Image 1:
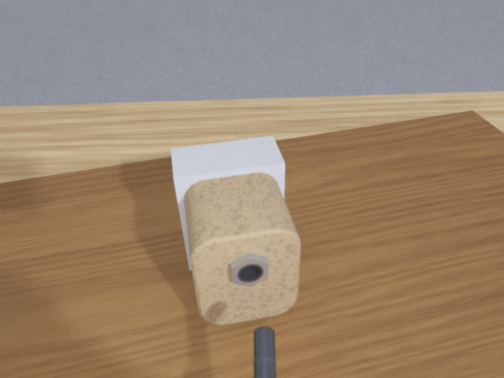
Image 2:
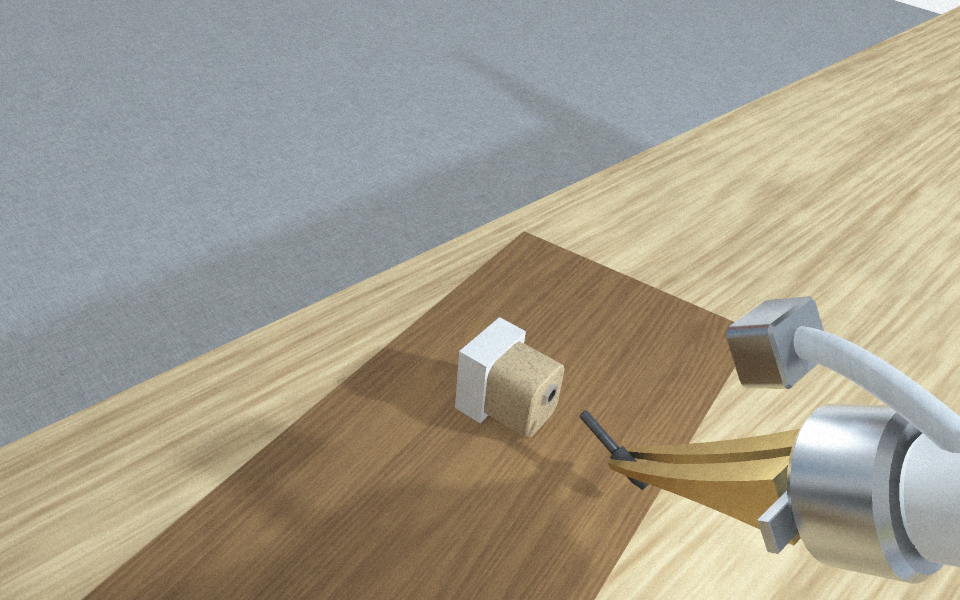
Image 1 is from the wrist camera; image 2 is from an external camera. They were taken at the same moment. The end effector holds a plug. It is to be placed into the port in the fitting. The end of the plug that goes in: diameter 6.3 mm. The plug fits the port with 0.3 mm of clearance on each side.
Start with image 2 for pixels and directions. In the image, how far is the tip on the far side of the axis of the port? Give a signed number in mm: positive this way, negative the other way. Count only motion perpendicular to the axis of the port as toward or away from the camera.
0
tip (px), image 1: [264, 328]
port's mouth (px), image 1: [250, 273]
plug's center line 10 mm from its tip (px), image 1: [264, 363]
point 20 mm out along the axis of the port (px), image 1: [262, 323]
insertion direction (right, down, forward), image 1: [-0.19, -0.60, 0.77]
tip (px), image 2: [582, 412]
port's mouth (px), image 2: [551, 395]
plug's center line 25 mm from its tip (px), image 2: [610, 444]
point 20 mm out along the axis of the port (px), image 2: [579, 411]
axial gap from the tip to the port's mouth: 22 mm
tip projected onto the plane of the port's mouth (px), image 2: [551, 395]
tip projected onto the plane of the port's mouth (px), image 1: [250, 273]
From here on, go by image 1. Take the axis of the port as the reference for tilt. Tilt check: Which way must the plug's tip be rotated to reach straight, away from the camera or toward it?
The tip must be rotated 15° away from the camera.
